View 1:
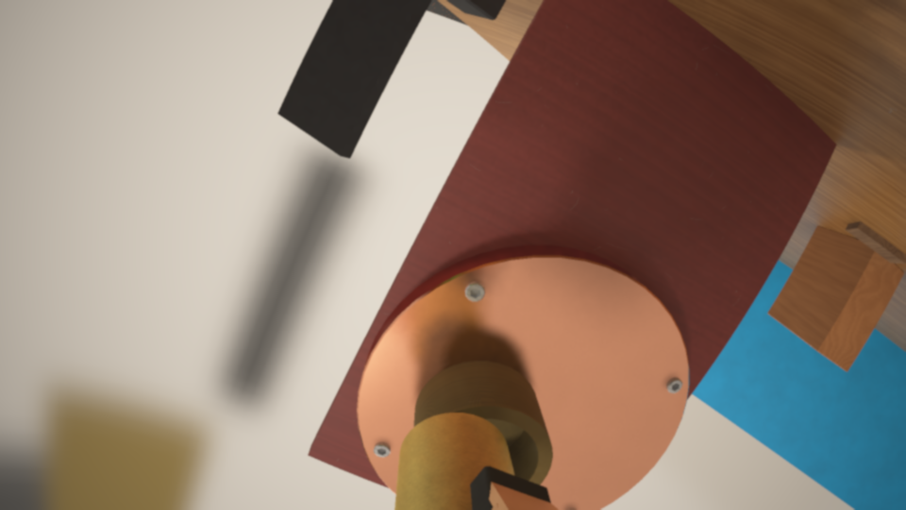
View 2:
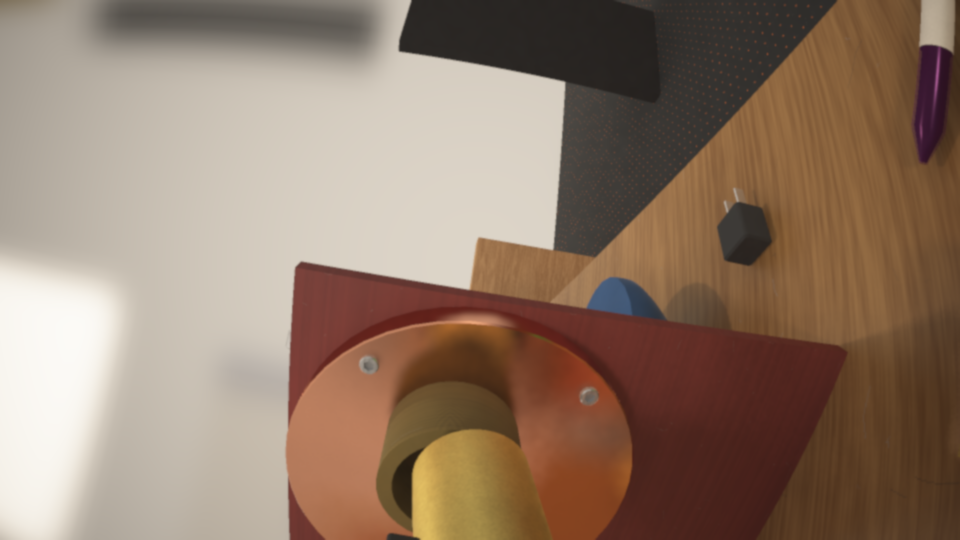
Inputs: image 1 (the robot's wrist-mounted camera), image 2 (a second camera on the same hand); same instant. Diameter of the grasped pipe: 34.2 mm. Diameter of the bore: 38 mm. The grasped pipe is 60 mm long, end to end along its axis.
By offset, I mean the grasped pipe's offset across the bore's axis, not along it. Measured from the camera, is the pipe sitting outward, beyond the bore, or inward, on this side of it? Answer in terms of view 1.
Inward
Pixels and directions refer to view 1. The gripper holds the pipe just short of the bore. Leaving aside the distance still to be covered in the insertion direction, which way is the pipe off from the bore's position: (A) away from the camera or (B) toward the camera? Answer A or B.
B
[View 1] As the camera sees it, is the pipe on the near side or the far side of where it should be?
the near side
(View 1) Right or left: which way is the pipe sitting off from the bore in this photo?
left
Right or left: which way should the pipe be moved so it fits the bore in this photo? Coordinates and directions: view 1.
right
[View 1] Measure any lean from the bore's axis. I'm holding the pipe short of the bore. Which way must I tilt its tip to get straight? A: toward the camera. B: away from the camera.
A
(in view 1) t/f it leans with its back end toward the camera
true
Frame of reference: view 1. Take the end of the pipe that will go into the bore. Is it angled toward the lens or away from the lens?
Away from the lens
